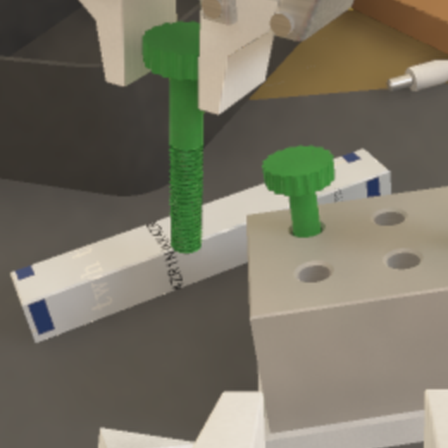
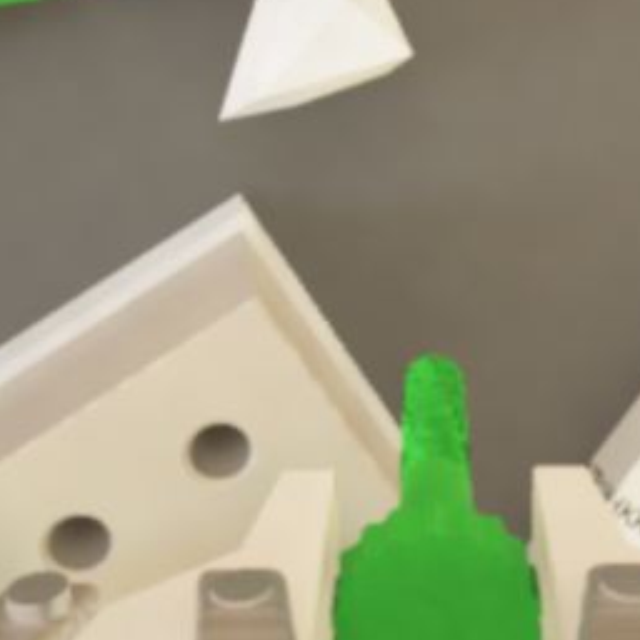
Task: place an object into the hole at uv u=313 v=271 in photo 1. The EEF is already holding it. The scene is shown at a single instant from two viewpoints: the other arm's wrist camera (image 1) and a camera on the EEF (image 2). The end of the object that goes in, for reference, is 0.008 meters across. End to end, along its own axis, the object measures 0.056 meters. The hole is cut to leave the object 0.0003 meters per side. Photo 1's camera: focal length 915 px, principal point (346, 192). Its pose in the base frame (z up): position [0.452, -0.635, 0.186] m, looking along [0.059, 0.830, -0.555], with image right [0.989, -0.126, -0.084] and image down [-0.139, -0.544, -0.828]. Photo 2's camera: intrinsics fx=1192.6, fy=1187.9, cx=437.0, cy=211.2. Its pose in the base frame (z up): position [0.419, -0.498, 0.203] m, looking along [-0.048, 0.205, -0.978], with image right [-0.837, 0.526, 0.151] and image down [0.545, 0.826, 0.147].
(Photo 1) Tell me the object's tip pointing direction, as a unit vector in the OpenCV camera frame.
[-0.09, 0.85, 0.52]
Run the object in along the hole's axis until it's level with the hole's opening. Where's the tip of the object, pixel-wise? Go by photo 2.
(417, 352)
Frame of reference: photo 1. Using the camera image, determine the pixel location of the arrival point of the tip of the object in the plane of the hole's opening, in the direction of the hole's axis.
(193, 281)
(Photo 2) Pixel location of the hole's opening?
(220, 454)
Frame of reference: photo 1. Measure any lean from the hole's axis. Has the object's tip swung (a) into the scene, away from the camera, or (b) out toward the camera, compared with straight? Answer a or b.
a
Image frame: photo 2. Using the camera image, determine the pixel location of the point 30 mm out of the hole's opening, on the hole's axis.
(230, 566)
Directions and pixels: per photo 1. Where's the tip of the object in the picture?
(186, 245)
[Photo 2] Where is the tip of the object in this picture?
(433, 381)
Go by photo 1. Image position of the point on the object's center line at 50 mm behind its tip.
(186, 61)
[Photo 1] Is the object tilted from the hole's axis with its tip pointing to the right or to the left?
left
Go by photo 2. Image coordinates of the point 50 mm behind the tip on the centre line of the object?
(436, 593)
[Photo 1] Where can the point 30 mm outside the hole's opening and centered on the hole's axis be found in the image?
(299, 165)
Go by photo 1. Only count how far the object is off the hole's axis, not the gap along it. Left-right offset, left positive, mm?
31 mm
